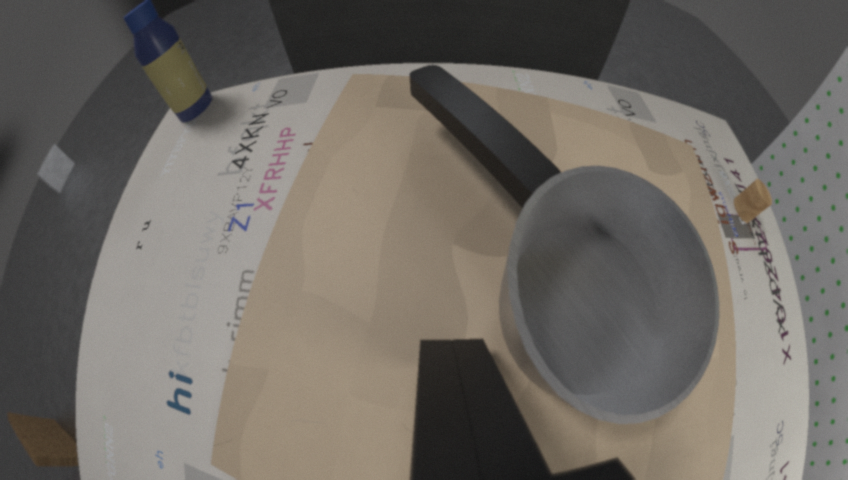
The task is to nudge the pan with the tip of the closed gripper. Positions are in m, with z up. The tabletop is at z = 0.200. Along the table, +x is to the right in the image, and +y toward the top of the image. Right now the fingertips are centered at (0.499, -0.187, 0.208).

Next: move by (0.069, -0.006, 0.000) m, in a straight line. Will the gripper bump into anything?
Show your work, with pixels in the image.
Path of the gripper's tip: (451, 357) to (589, 356)
Height above the table: 0.008 m to 0.008 m
After 0.012 m, a finger hits the pan at (517, 351).
Answer: Yes.
